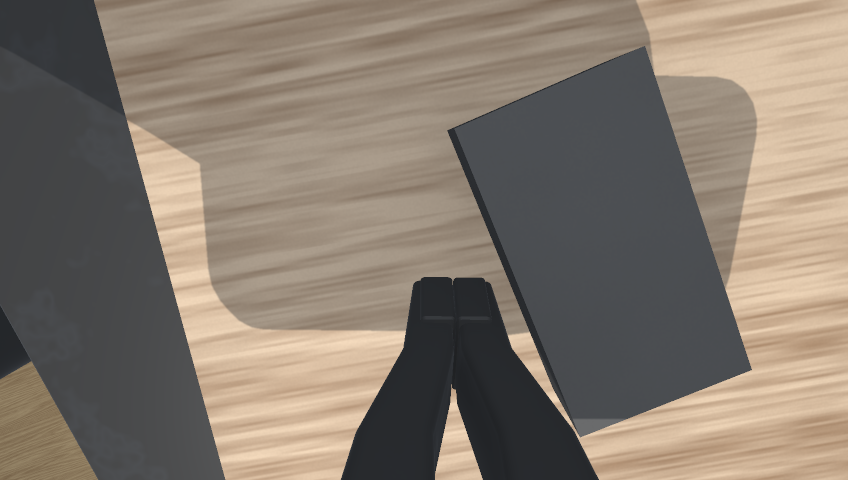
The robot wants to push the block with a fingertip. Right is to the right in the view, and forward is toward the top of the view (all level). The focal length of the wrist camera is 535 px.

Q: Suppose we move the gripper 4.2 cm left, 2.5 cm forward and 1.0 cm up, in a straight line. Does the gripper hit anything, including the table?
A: No.

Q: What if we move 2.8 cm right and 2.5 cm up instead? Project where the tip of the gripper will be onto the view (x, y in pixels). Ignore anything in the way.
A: [589, 349]
